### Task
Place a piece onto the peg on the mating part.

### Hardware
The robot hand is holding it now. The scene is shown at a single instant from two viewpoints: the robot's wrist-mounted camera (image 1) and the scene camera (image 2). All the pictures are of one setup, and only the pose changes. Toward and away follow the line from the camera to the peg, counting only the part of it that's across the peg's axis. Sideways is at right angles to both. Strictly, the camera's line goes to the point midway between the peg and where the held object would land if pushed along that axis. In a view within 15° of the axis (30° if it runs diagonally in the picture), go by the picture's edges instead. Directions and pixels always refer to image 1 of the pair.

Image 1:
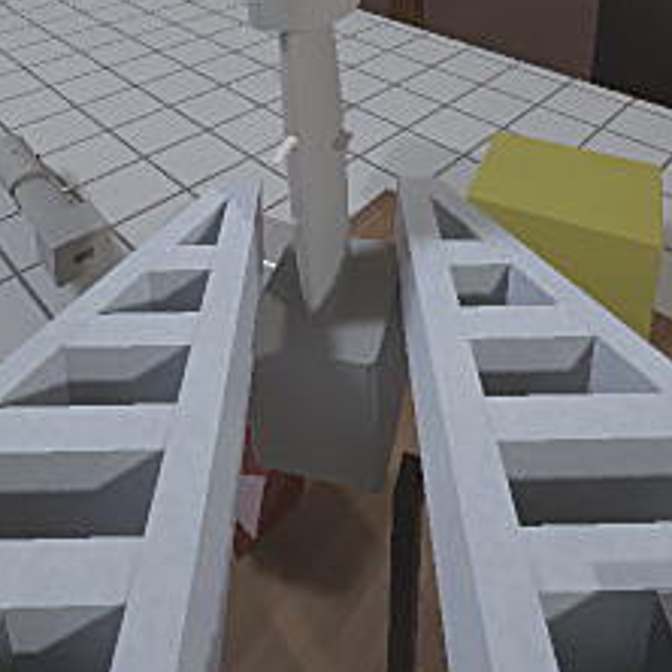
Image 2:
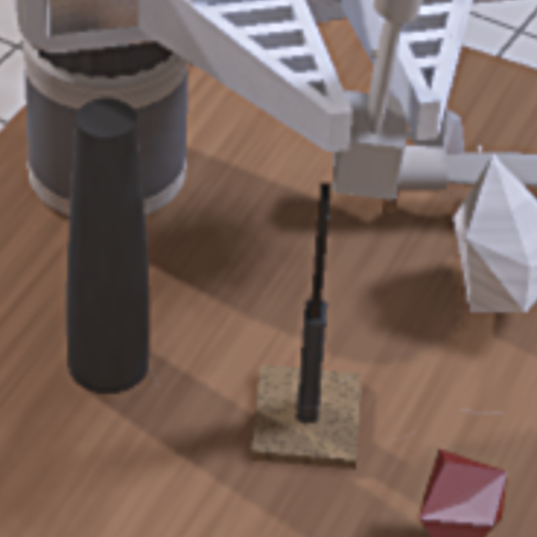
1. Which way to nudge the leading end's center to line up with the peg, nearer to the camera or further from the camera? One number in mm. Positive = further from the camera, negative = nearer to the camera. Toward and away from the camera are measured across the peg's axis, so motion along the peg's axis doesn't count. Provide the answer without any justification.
-2
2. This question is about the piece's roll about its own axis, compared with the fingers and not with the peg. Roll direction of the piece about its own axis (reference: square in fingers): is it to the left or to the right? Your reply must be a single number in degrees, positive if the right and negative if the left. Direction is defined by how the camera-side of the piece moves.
-17
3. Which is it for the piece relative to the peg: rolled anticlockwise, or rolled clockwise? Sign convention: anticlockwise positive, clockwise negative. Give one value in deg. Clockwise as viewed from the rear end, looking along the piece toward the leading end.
1
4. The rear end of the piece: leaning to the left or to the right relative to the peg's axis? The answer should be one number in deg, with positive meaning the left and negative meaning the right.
4
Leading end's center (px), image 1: (339, 406)
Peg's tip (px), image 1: (409, 478)
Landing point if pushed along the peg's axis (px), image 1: (338, 453)

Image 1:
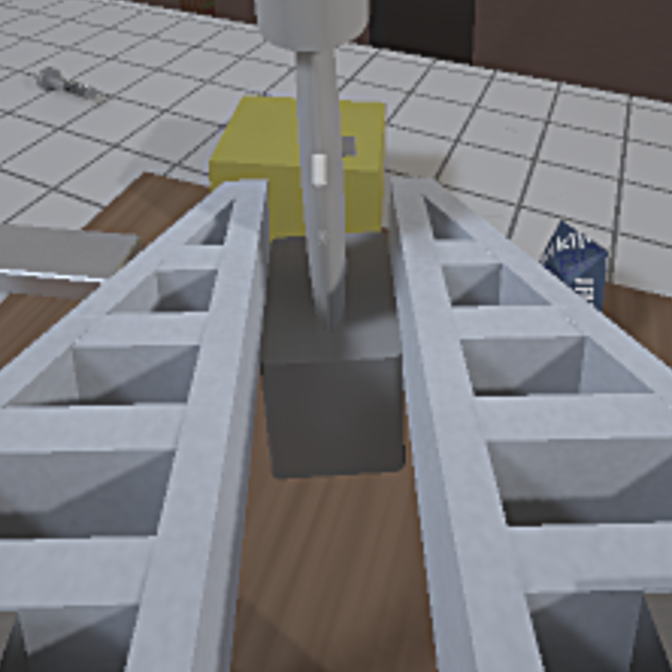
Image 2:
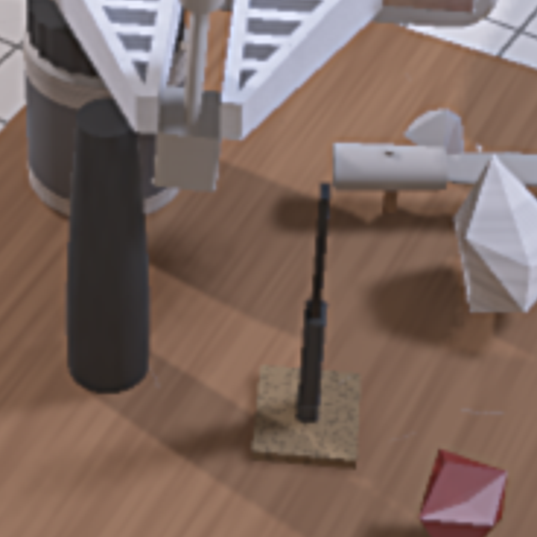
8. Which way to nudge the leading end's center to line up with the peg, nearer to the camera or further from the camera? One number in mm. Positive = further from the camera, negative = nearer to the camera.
9
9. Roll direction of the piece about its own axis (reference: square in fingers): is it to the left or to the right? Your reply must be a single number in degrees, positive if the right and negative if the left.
1
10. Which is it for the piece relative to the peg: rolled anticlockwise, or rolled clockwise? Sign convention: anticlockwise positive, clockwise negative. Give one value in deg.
0
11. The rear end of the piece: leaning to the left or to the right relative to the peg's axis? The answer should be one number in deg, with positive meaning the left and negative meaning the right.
3
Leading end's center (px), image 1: (336, 398)
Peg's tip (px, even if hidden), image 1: (65, 418)
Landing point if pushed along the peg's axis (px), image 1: (336, 420)

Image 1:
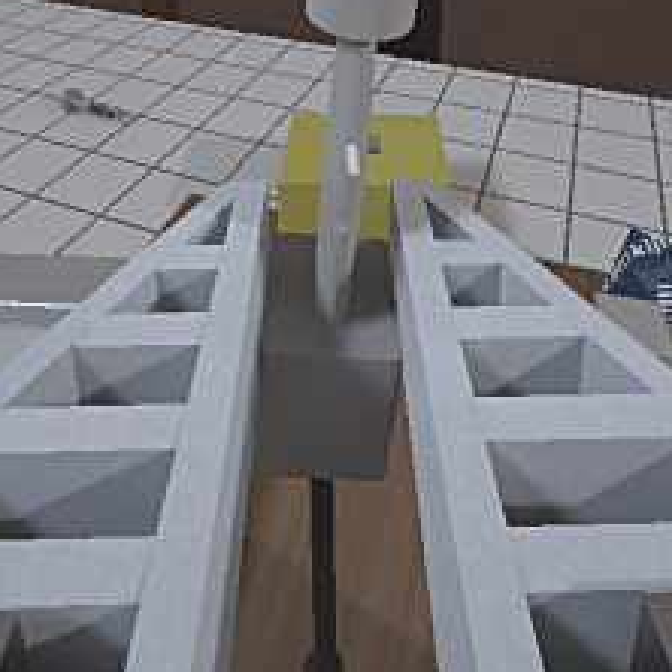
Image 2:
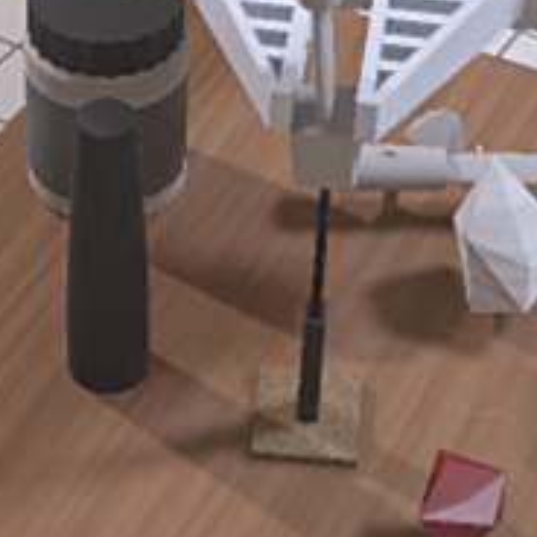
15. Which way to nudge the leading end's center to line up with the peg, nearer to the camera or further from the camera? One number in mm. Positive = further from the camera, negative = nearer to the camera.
-1
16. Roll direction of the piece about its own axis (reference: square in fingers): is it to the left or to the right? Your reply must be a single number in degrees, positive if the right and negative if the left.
0
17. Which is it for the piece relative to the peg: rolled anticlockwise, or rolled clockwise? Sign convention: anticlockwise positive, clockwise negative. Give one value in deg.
-4
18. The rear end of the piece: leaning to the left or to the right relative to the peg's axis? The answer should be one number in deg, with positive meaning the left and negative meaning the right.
-5
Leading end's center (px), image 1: (319, 403)
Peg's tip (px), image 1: (321, 474)
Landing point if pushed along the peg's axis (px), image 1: (320, 462)

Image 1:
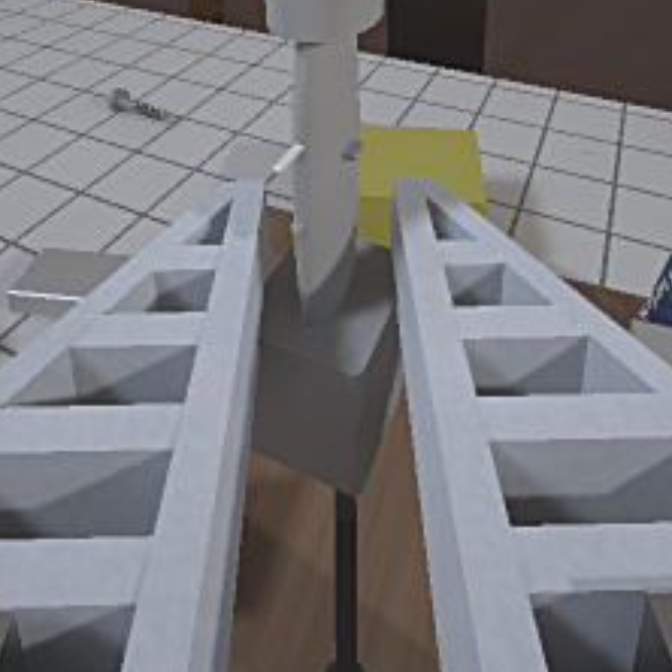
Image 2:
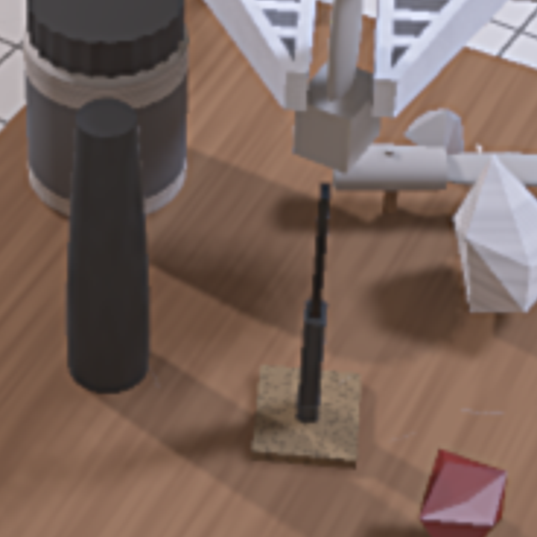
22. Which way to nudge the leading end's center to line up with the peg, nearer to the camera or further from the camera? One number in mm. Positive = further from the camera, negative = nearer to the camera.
0
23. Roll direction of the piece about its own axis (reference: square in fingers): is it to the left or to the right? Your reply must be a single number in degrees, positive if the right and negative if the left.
-25
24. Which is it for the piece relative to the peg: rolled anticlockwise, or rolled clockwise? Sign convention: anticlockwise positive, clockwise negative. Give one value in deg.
-25
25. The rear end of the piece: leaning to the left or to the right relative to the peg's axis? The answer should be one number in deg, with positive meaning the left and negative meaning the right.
0
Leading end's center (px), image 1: (330, 402)
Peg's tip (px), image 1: (344, 493)
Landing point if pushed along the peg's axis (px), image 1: (331, 493)

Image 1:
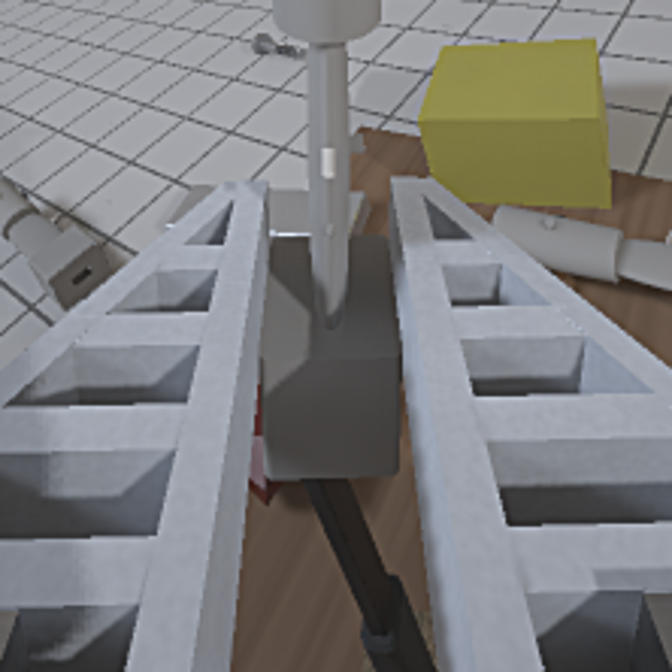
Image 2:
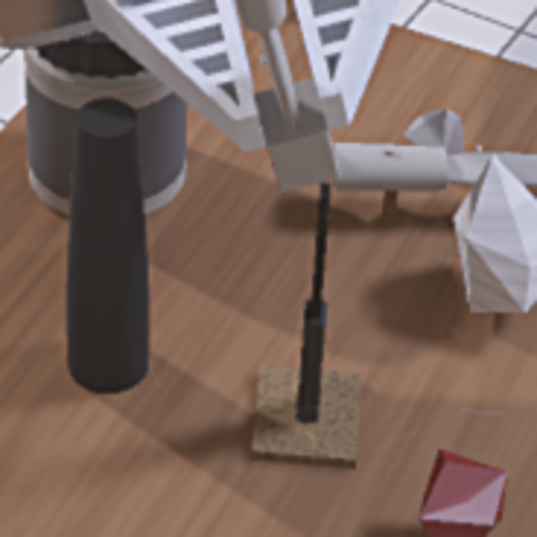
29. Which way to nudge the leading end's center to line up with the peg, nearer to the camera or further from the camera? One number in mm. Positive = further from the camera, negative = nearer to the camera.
4
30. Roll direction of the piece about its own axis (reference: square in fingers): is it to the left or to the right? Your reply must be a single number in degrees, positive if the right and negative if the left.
0
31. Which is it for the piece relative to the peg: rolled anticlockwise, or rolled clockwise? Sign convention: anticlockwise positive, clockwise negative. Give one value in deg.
13
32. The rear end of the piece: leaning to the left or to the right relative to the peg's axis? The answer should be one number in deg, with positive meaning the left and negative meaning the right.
-15
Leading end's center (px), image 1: (331, 402)
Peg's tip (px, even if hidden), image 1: (308, 438)
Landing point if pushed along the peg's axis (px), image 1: (349, 447)

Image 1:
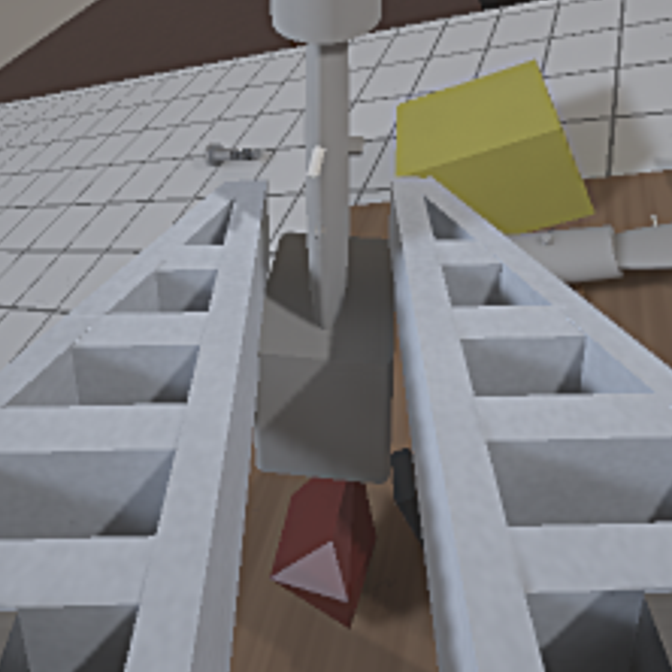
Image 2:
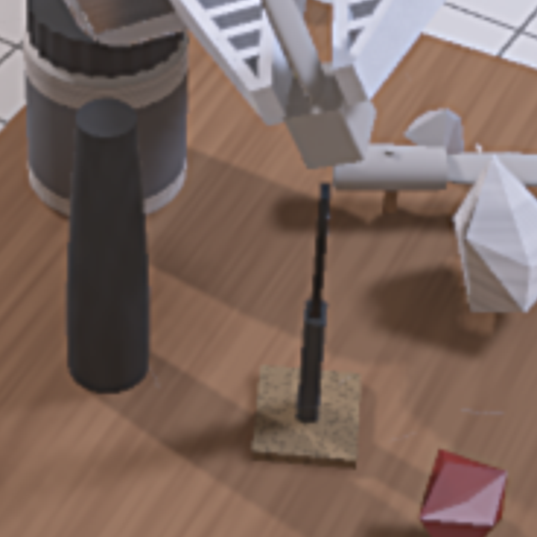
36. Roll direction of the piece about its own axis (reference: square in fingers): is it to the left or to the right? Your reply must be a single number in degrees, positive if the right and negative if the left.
-7
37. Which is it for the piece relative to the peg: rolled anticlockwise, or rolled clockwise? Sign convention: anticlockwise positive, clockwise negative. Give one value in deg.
-7
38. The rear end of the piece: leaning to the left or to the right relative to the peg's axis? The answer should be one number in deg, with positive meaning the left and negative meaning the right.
-22
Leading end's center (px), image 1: (331, 402)
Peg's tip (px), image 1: (402, 474)
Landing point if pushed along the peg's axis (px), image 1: (381, 486)
